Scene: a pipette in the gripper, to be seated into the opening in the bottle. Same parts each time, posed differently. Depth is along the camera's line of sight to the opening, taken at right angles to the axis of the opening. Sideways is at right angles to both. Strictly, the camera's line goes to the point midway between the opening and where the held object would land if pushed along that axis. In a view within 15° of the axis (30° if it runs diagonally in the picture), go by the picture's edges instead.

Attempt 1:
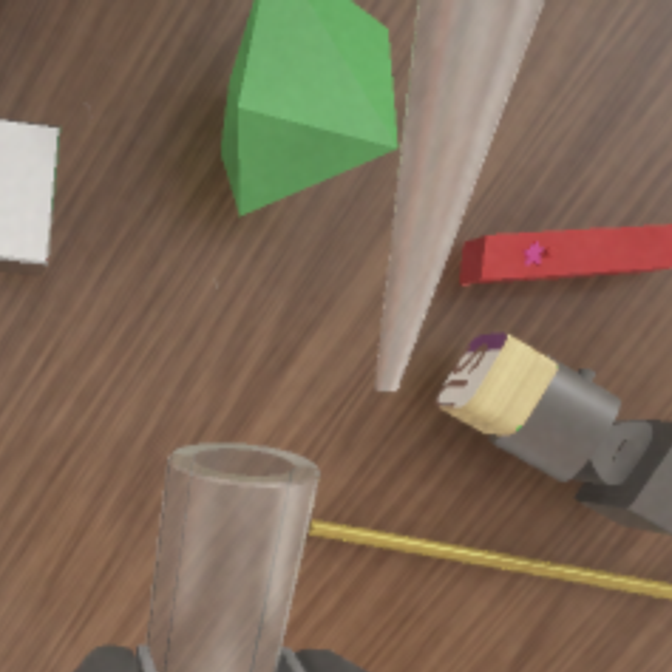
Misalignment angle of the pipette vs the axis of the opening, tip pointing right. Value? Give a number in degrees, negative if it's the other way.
0
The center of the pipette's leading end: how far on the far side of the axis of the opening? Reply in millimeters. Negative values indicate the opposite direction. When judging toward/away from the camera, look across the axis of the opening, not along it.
-1
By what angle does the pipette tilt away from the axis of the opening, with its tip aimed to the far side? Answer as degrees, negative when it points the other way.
-6
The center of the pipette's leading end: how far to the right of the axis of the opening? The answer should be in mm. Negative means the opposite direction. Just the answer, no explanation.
14
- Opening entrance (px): (242, 461)

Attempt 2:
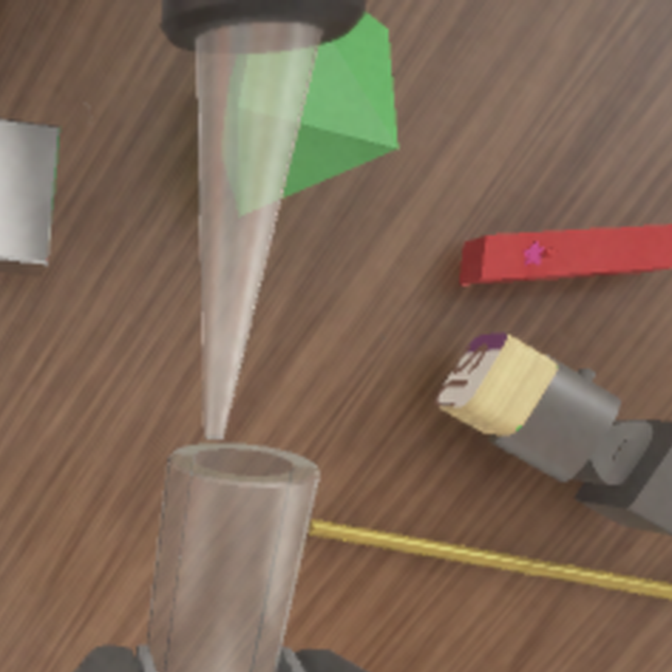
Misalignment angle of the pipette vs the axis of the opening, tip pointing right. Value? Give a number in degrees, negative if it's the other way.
2
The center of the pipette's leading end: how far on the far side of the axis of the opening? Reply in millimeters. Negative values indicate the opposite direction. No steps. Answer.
-3
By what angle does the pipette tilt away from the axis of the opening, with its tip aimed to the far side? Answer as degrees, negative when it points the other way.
0
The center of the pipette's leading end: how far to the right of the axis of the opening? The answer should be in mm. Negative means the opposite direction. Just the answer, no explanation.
-4
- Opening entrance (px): (242, 461)

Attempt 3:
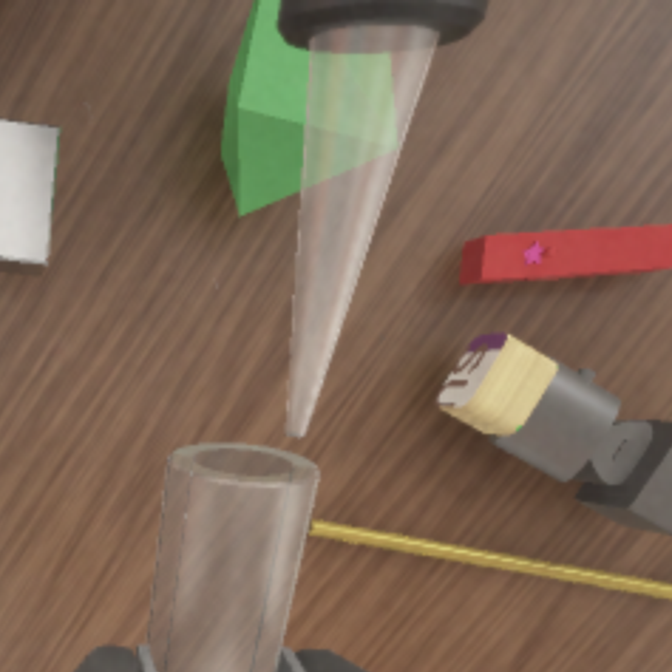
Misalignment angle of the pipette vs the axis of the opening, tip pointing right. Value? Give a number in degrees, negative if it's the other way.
0
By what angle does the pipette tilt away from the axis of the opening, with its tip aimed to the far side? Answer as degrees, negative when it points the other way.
0
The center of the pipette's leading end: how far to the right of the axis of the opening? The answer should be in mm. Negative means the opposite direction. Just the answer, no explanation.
6
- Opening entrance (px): (242, 461)

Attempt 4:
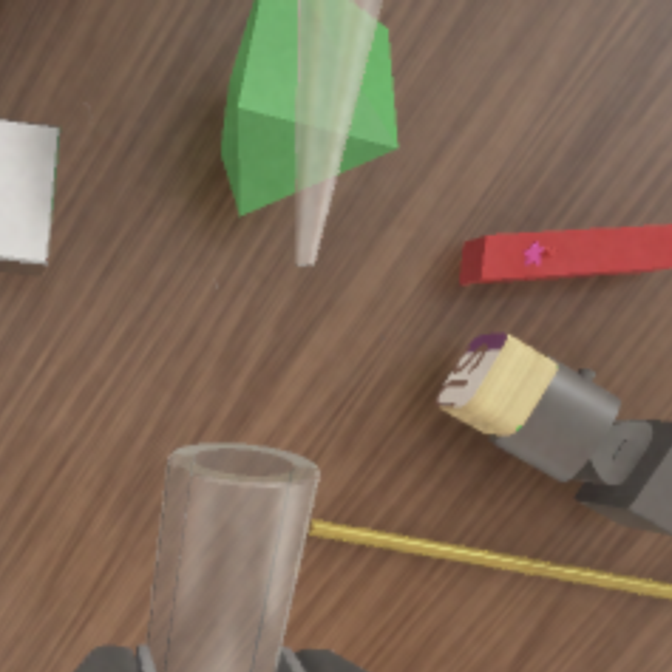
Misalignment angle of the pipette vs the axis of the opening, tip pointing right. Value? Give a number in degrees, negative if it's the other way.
3
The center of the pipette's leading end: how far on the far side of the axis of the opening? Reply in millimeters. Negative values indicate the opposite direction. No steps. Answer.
11
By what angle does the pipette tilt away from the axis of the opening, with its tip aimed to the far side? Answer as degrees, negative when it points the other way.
5
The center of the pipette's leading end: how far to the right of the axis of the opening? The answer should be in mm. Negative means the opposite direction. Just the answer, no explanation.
3
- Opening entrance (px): (242, 461)

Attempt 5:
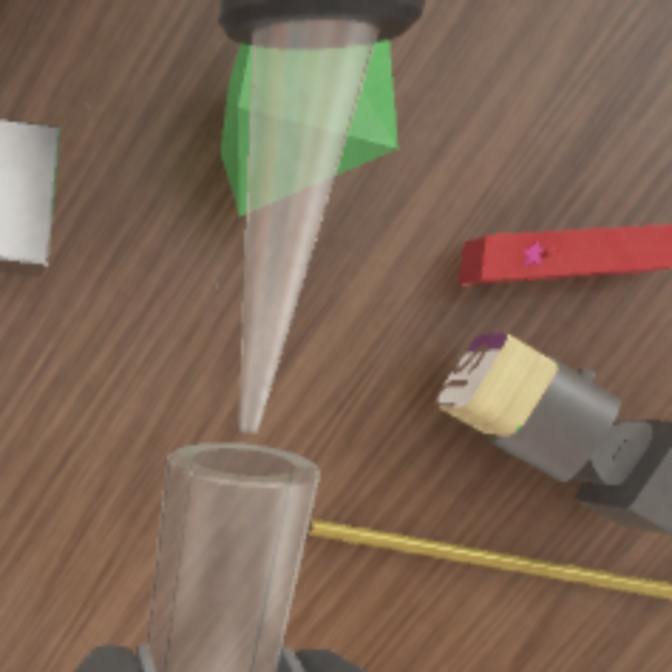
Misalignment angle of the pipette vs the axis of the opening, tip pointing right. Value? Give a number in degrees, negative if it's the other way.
0
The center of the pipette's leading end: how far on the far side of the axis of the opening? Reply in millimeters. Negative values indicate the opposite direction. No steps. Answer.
0
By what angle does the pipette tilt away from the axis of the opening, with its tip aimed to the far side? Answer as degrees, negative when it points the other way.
0
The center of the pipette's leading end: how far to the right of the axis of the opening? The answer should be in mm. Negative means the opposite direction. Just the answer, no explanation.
0
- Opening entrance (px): (242, 461)

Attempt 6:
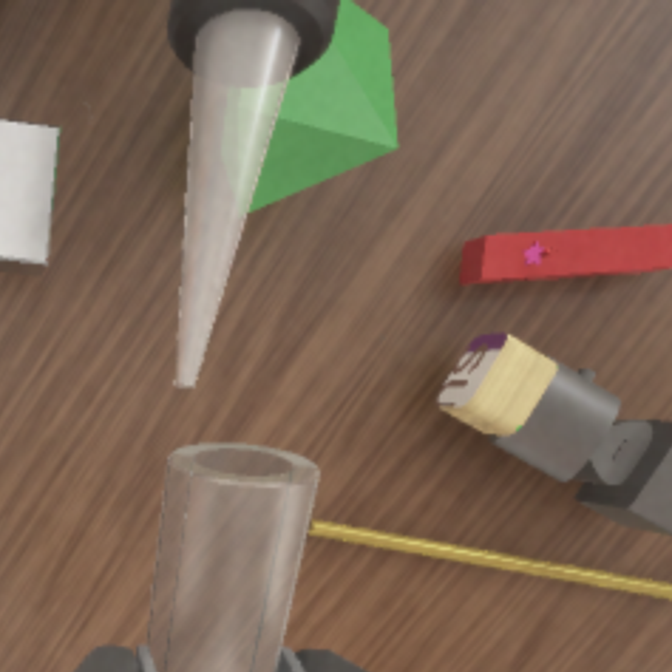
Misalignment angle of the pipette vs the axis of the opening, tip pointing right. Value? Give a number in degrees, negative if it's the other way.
-3
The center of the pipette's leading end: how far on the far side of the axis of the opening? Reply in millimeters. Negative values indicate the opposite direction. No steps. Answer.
1
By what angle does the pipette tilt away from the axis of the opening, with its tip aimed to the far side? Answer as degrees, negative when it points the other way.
-22
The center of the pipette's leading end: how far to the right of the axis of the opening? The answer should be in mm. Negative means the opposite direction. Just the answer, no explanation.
-8
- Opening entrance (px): (242, 461)
